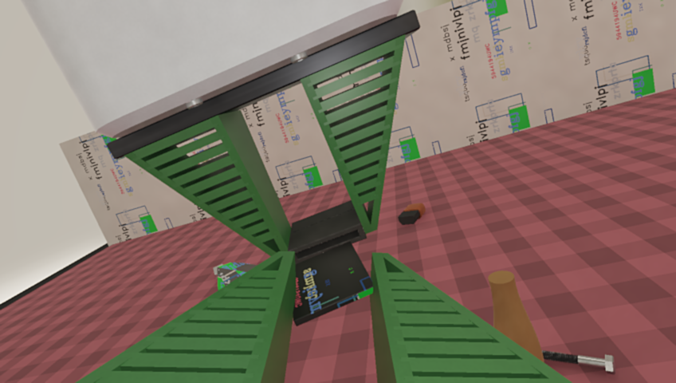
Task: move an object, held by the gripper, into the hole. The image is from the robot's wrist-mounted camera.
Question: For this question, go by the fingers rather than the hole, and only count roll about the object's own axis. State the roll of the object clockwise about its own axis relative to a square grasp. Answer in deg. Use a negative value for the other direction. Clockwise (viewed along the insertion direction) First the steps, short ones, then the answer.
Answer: Across its leading end, its midline runs from (288, 269) to (351, 243)
Square in the fingers, that would run from (286, 258) to (353, 254)
So it's rolled about 21° counterclockwise
Final answer: -21

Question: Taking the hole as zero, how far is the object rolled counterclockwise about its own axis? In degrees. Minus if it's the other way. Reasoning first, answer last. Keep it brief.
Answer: Across its leading end, its midline runs from (288, 269) to (351, 243)
Matched to the hole, that would run from (289, 270) to (350, 242)
So it's rolled about 2° clockwise
Final answer: -2

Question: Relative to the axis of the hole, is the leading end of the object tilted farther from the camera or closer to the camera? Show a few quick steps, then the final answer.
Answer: If it were straight, the object would be seen about 31° from end-on
It's seen about 26° from end-on
Its tail end leans 31 - 26 = 5° closer to the camera, so its leading end points farther from the camera
Final answer: farther

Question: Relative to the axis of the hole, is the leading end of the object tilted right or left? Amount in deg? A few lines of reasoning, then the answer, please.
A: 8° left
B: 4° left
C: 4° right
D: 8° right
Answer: Leading end at (320, 256)
30 mm back along its center line: (334, 302)
If it were straight, that would be at (320, 312)
The difference has a component of 14.6 px right
At about 3.58 px/mm, that's 14.6 / 3.58 = 4.1 mm
Its tail end leans asin(4.1 / 30) = 8° that way, so its leading end points left
Final answer: A

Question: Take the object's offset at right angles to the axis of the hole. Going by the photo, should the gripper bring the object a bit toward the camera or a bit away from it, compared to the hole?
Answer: A bit toward the camera, 2.2 mm.

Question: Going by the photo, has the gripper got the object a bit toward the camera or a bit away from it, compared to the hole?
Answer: A bit away from the camera, 2.2 mm.

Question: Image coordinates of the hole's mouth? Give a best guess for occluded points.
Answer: (327, 245)

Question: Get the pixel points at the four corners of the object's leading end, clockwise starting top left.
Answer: (287, 267), (350, 240), (352, 245), (289, 272)

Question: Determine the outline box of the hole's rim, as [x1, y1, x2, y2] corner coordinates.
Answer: [294, 230, 360, 259]

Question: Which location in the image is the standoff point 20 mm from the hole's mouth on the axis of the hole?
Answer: (328, 276)

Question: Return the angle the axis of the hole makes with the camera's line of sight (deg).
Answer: 29°

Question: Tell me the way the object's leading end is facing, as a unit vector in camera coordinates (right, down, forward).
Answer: [-0.17, -0.26, 0.95]

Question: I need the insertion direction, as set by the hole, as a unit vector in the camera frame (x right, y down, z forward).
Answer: [-0.03, -0.36, 0.93]

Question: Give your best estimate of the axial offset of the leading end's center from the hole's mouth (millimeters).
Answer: 4.2 mm

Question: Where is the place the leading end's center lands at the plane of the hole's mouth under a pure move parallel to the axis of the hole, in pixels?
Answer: (320, 250)

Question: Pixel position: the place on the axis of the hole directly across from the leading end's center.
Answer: (327, 250)

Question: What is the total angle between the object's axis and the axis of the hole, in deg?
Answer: 10°
